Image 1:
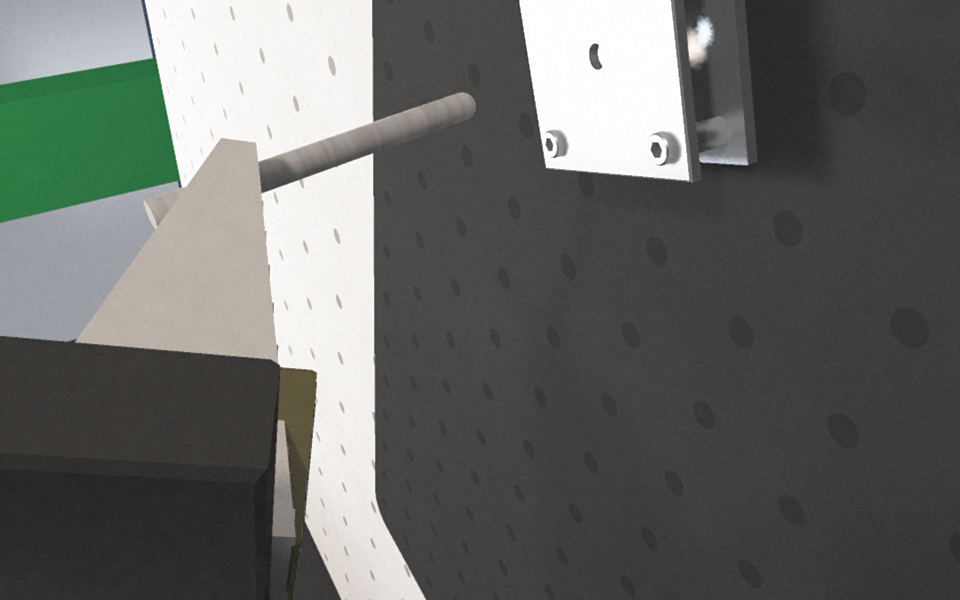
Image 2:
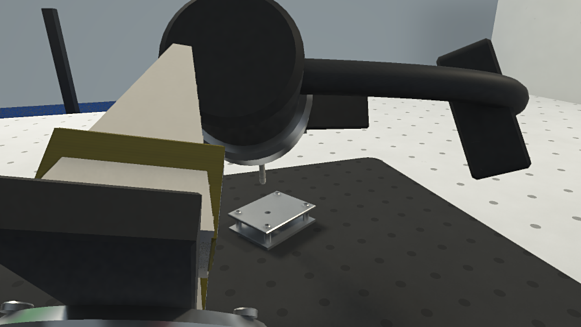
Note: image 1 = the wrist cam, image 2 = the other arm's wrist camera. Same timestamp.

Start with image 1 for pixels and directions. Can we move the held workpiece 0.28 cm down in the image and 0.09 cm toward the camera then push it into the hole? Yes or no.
No. That move goes the wrong way. Swing the held workpiece's tail end 5.2° up in the image and 3.6° away from the camera, pivoting on its tip. Move the held workpiece 0.28 cm up in the image and 0.09 cm toward the camera. Then guide it straight in.
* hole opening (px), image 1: (596, 56)
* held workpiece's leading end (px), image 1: (472, 102)
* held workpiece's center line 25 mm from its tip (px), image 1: (335, 150)
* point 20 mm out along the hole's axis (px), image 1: (497, 78)
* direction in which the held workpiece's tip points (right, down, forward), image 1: [0.81, -0.39, 0.44]
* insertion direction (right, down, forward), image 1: [0.86, -0.30, 0.41]
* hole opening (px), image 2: (267, 212)
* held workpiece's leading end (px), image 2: (263, 183)
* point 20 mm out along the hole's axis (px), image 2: (266, 188)
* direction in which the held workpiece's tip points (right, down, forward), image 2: [0.02, 0.89, 0.46]
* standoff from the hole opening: 2.48 cm
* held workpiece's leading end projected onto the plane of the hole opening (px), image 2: (264, 213)
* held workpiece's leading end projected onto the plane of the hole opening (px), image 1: (596, 74)
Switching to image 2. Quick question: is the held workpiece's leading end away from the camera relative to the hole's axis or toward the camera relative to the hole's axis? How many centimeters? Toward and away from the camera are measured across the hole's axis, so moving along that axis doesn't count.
toward, 0.15 cm
